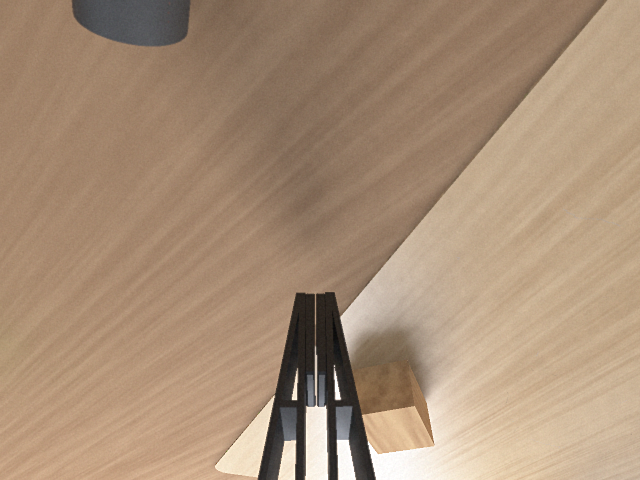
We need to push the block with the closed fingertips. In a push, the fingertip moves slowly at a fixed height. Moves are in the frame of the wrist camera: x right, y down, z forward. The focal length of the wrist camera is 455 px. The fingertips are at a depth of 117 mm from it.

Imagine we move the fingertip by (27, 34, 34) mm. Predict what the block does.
It slides, and turns clockwise by about 15° (seen from above).
